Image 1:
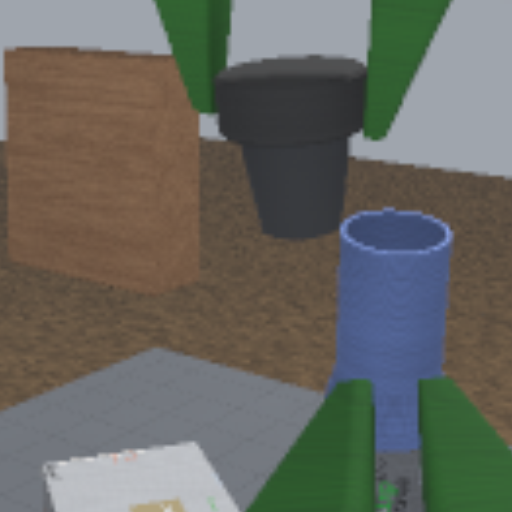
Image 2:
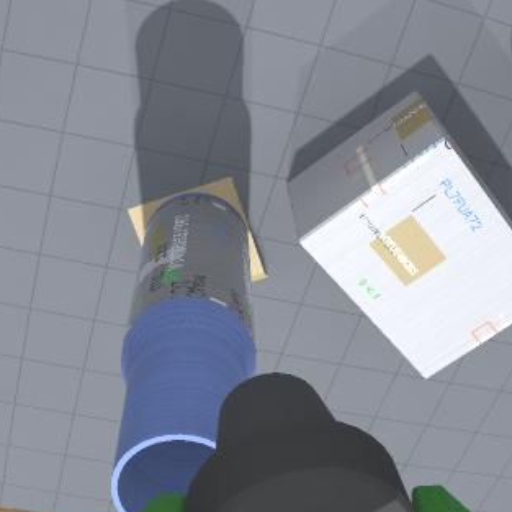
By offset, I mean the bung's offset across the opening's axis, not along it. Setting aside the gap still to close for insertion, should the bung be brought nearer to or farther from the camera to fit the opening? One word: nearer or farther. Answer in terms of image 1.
farther

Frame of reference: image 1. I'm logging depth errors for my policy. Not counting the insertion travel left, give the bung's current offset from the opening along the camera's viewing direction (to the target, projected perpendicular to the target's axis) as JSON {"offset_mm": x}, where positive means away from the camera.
{"offset_mm": -19.2}

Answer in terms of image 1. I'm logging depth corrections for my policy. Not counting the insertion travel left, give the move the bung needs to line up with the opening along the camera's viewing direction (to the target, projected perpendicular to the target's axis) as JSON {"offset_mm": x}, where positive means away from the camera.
{"offset_mm": 19.2}

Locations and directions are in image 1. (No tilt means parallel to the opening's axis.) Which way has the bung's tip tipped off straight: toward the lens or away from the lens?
Toward the lens, by 3°.

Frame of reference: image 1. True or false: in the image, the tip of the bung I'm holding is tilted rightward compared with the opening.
True

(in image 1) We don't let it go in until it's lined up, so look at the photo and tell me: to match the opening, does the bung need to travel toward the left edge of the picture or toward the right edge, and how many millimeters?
Toward the right edge, 24.5 mm

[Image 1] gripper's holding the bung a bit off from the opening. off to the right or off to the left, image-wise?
to the left
